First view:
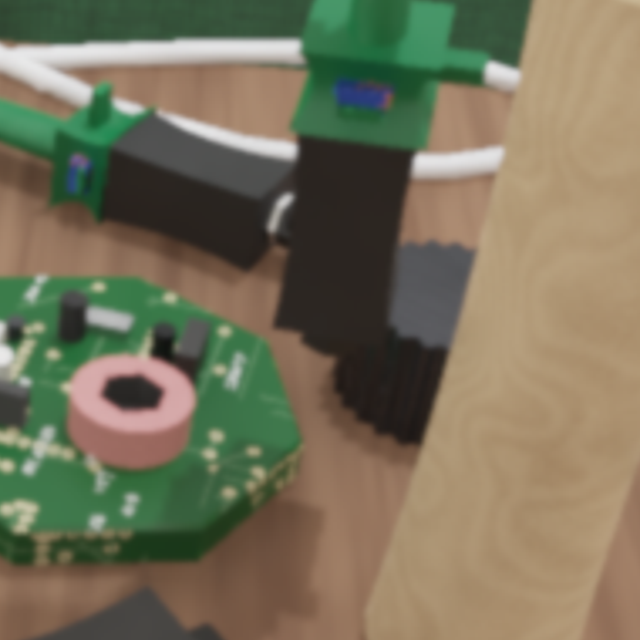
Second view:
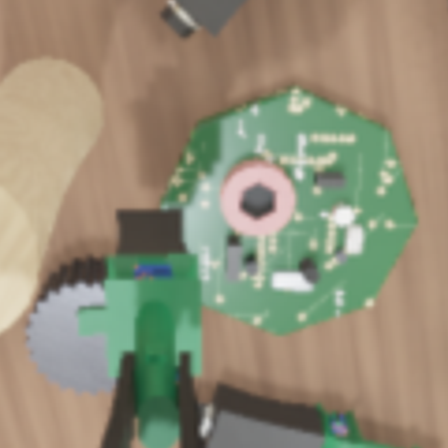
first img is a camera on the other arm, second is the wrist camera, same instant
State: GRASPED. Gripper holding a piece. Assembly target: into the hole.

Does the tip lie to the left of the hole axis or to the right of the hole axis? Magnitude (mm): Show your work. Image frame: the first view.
Tip at (330, 340), hole at (132, 392)
Gap along the axis ≈ 14.9 mm
Pushed straight in, it lands at (313, 418)
Its miss has a component of 182.5 px right
Scale that way ≈ 6.5 px/mm
Offset = 182.5 / 6.5 = 28.1 mm
Answer: Right, 28.1 mm

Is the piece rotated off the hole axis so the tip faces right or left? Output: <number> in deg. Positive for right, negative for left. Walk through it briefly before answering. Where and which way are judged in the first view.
Tip at (330, 340)
30 mm back along its center line: (357, 159)
If it were straight, that would be at (369, 162)
The difference has a component of 11.6 px left
At about 7.41 px/mm, that's 11.6 / 7.41 = 1.6 mm
Its back end leans asin(1.6 / 30) = 3° that way, so its tip points right
Answer: 3

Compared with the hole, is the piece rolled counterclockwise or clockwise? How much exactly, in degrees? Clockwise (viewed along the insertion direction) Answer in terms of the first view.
Counterclockwise, 1°
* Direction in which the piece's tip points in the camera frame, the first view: [-0.01, 0.78, 0.62]
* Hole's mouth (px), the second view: (258, 201)
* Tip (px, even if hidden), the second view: (150, 233)
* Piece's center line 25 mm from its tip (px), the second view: (152, 275)
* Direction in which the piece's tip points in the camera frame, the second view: [-0.05, -0.30, 0.95]
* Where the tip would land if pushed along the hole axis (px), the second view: (152, 213)

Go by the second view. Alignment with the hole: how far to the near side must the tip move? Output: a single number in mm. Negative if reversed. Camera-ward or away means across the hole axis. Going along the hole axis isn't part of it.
0.9
